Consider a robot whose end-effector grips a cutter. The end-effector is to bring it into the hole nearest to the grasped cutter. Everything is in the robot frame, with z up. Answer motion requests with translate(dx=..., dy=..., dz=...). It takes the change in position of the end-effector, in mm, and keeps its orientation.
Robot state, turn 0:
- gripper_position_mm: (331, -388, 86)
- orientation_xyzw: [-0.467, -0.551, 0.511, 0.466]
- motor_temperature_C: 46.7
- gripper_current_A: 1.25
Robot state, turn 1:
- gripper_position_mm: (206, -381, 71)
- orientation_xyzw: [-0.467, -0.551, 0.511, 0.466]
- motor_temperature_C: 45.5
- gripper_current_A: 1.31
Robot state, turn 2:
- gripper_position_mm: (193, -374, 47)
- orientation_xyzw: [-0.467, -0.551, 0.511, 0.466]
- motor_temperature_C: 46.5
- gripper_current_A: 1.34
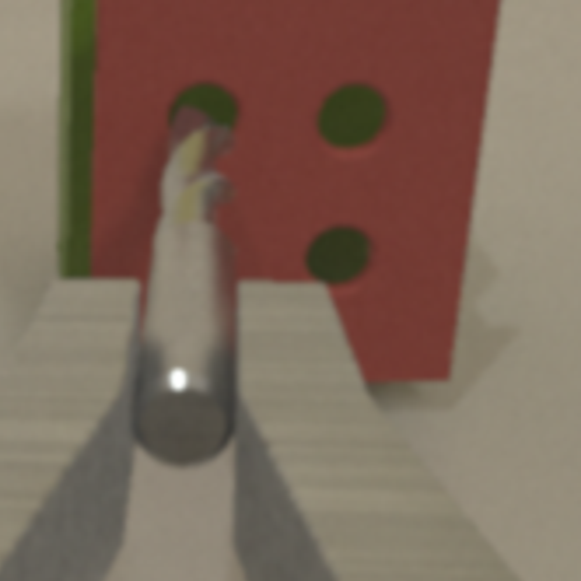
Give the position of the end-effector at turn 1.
(206, -381, 71)
